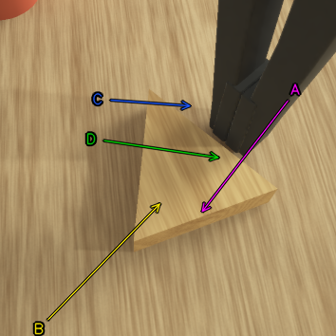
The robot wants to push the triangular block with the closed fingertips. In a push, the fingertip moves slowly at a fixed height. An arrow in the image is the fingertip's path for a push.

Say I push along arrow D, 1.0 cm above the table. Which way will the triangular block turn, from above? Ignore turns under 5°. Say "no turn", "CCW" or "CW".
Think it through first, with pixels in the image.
The push goes from [104, 140] to [217, 157].
In the image, it goes mostly right.
The center of mass is at [184, 176].
The push's line passes above the center of mass.
Pushing right, above the center of mass, turns it clockwise.
Answer: CW
